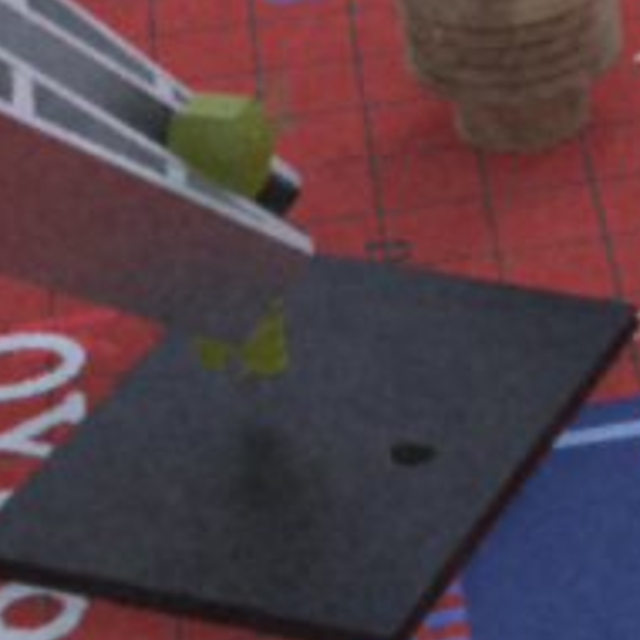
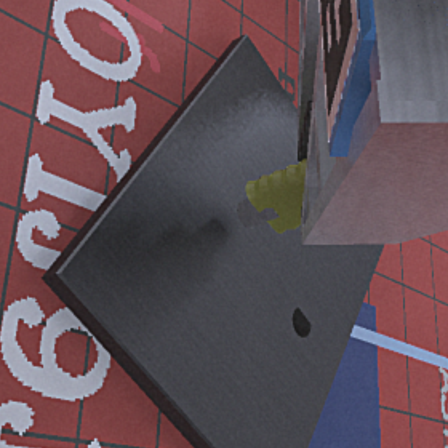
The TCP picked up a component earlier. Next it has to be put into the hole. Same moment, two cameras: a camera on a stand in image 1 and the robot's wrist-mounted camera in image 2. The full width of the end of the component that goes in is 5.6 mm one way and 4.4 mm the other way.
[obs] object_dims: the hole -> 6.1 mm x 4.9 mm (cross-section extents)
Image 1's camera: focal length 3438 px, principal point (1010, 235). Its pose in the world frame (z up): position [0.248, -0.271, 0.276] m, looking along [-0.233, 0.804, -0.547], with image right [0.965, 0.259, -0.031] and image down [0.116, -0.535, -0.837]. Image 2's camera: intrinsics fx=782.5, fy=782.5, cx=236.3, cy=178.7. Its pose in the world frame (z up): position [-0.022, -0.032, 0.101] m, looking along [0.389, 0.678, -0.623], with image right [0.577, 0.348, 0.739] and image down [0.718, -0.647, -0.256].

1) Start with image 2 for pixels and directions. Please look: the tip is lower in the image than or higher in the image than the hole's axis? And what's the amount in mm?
higher, 23 mm
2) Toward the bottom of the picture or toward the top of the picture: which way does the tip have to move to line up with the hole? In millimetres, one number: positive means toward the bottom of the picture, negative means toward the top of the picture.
23
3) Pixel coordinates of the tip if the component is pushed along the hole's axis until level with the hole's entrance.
(234, 218)
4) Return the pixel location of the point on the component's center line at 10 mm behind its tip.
(288, 199)
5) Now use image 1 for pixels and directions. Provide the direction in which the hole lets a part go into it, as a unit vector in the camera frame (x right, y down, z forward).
[0.03, 0.84, 0.55]
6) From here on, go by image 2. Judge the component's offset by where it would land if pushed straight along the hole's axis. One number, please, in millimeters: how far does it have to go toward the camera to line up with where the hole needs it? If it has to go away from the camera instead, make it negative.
-13 mm
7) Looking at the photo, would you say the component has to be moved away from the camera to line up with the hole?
Yes
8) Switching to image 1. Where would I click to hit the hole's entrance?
(413, 452)
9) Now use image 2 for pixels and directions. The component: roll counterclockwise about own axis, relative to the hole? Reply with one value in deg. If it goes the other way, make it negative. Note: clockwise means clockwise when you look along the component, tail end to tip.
7
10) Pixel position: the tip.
(245, 214)
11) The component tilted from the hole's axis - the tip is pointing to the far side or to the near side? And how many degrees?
near side, 5°
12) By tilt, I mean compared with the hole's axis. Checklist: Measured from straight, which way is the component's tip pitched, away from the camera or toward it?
The tip is pitched 5° toward the camera.
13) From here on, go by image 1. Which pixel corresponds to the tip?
(245, 391)
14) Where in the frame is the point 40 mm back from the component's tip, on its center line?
(216, 125)
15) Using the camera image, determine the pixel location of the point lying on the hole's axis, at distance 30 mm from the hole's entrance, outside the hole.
(383, 264)
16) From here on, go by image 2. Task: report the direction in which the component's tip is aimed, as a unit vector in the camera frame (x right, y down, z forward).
[-0.78, 0.31, 0.54]
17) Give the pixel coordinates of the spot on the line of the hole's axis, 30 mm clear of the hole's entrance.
(435, 298)
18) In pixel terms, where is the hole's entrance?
(301, 322)
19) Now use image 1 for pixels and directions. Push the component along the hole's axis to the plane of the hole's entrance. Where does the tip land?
(248, 409)
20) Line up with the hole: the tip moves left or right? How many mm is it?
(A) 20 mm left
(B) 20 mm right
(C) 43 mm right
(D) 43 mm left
B
